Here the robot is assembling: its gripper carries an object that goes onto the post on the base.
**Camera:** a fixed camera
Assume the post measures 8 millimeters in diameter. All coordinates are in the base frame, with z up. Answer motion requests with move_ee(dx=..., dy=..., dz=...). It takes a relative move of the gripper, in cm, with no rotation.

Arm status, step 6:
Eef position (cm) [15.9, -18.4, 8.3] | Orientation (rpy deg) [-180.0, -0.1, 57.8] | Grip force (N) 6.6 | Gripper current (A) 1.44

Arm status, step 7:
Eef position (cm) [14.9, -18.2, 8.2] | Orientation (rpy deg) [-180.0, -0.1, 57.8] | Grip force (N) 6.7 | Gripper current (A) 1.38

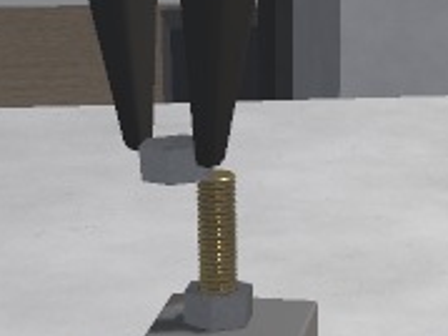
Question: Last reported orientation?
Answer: [-180.0, -0.1, 57.8]
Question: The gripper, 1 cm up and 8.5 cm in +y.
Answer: move_ee(dx=0.0, dy=8.5, dz=1.0)
